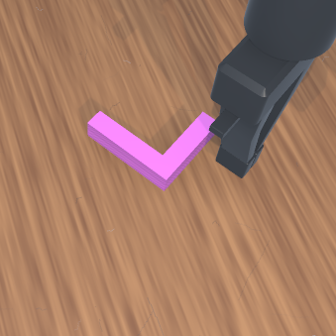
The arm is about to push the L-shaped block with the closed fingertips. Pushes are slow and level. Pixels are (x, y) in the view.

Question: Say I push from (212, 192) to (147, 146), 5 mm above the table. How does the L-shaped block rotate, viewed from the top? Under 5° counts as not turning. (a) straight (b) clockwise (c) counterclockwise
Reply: a

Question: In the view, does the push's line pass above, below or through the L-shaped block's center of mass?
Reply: Through it
